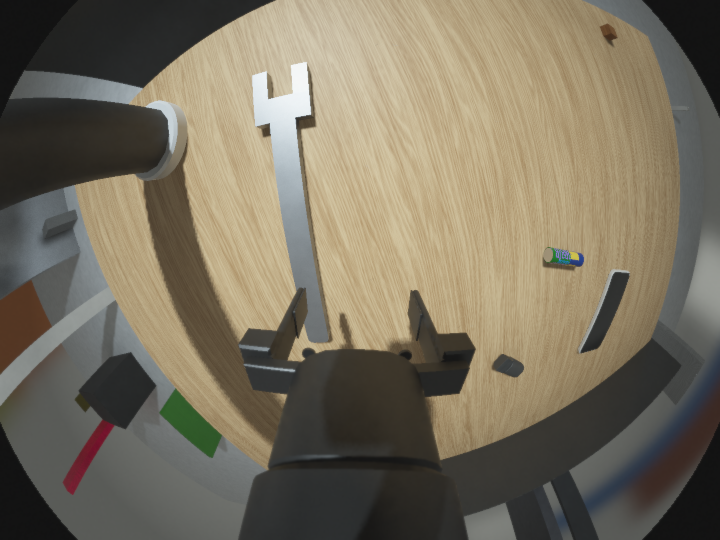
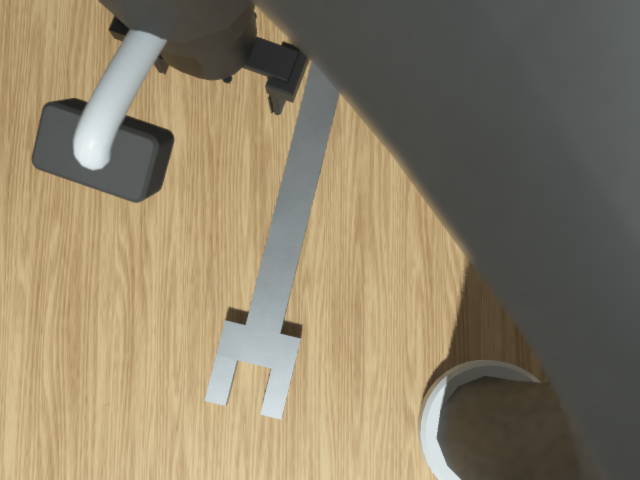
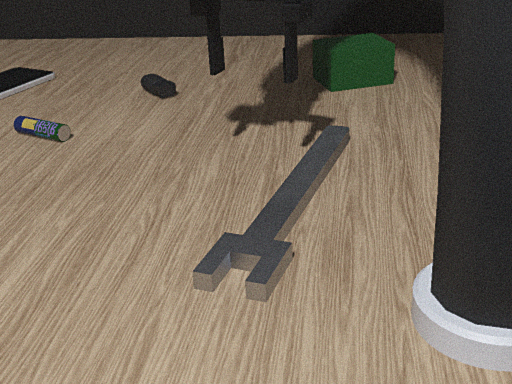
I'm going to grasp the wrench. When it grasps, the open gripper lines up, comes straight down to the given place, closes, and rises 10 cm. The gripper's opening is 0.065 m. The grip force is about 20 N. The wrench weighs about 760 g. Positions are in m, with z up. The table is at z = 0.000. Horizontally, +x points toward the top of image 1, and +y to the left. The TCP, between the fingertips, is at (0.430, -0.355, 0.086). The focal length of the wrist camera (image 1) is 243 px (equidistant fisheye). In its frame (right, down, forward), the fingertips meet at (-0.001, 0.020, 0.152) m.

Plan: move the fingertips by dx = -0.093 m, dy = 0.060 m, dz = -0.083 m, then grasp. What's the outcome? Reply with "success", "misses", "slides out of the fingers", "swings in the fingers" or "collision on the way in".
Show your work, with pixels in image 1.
Open fingertips: (278, 334) and (334, 337)
Their height above the table: 0.003 m
Way in: clear.
The fingers overlap it by 0.010 m from their tips.
Width at the pads: 0.022 m
Once gripped, the pads press on it head-on.
Weight: about 760 g
Center of mass: (293, 199), 0.148 m horizontally from the middle of where it's gripped
That's more twist than the pads can resist.
Answer: swings in the fingers

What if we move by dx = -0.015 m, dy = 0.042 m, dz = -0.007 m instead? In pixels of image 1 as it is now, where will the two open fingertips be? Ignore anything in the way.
(255, 311) and (344, 316)

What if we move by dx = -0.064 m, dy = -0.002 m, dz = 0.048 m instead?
(309, 423) and (411, 424)

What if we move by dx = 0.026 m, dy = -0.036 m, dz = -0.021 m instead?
(363, 251) and (455, 254)

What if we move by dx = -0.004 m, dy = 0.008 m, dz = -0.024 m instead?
(303, 288) and (391, 290)
